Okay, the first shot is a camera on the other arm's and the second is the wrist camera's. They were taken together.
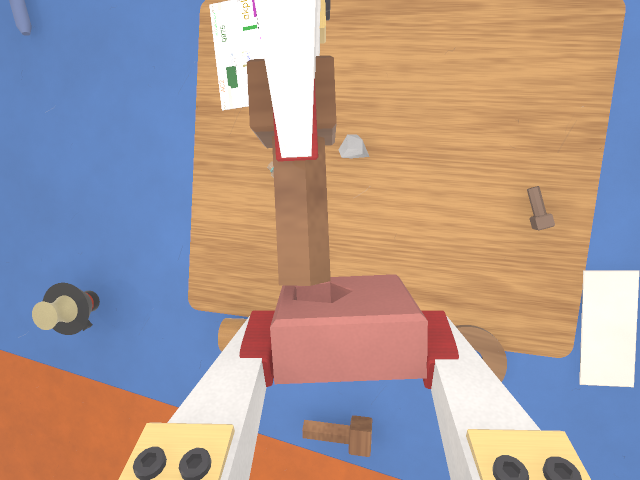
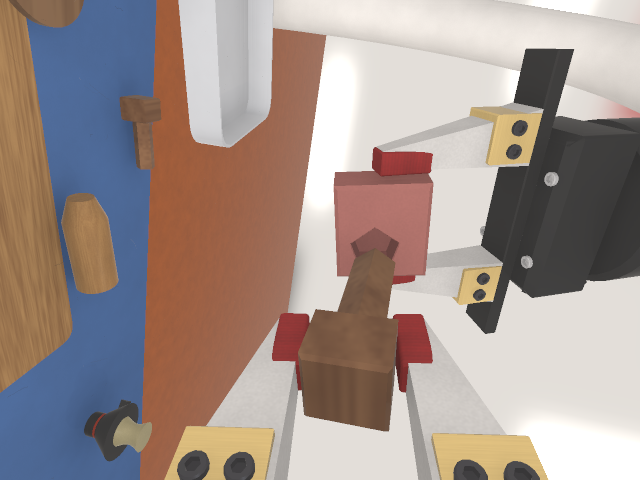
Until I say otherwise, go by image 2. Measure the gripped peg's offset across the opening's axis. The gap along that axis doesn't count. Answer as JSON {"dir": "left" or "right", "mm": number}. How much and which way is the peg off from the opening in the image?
{"dir": "left", "mm": 0.7}
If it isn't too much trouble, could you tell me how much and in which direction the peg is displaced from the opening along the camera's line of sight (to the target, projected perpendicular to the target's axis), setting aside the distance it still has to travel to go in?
4.8 mm away from the camera
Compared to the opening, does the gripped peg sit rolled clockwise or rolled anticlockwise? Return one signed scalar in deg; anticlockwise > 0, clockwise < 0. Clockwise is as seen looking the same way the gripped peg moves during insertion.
-1
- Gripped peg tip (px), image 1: [303, 282]
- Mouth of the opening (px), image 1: [320, 291]
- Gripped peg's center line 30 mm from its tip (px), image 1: [298, 173]
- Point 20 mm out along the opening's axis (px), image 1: [317, 220]
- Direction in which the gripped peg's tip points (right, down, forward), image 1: [0.04, 1.00, 0.03]
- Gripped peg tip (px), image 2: [374, 266]
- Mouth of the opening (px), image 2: [374, 250]
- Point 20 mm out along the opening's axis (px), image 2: [378, 282]
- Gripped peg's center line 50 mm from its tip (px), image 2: [349, 372]
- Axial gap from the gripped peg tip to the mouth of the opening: 2.9 mm
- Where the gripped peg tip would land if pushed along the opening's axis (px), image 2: [374, 262]
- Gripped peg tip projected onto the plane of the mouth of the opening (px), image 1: [303, 292]
